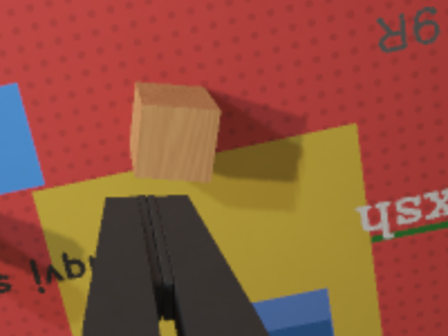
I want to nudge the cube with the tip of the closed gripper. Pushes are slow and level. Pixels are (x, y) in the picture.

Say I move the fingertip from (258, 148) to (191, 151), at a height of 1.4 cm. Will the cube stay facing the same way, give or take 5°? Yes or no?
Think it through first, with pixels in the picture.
In the picture, it goes mostly left.
The center of mass is at (171, 129).
The push's line passes below the center of mass.
Pushing left, below the center of mass, turns it clockwise.
Answer: No
